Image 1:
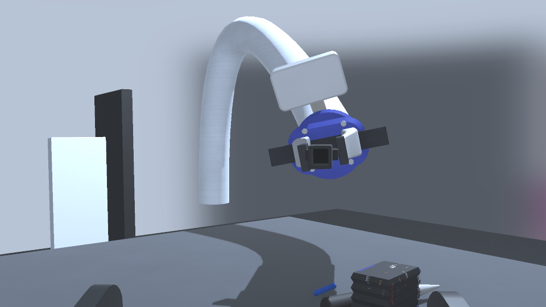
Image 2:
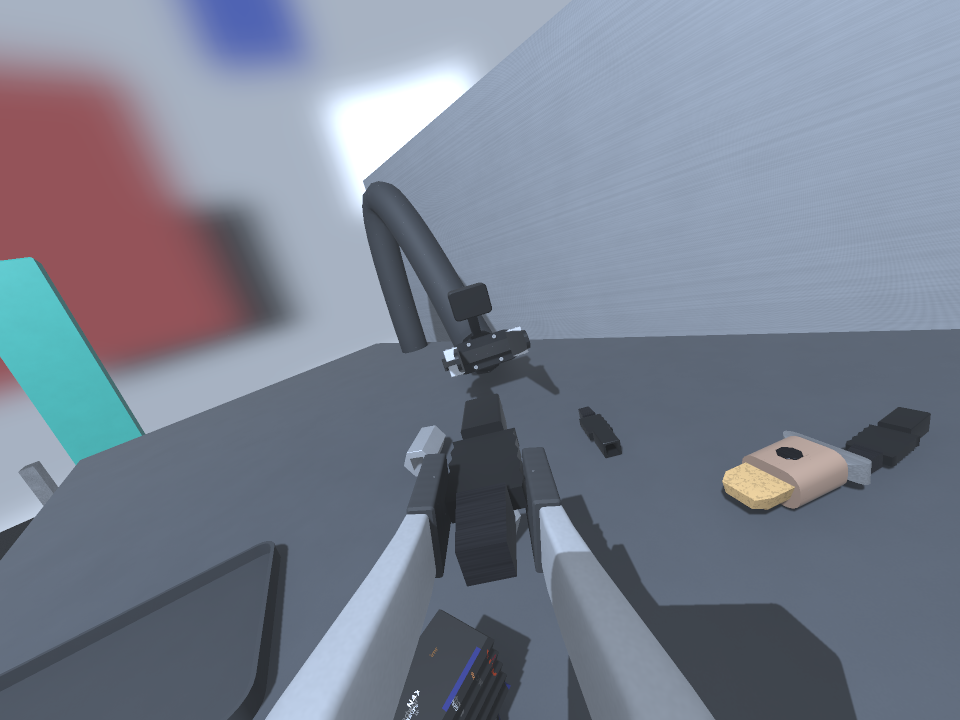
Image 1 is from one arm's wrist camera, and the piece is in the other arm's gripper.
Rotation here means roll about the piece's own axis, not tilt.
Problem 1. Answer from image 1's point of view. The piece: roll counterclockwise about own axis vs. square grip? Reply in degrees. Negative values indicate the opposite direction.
-10.4
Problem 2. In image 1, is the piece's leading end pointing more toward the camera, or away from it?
Toward
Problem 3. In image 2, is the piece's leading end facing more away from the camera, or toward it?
Away
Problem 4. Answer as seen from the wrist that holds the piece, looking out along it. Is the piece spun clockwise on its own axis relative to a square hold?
No
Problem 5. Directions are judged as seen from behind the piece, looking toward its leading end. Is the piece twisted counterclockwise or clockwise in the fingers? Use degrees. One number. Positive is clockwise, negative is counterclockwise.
-10.4
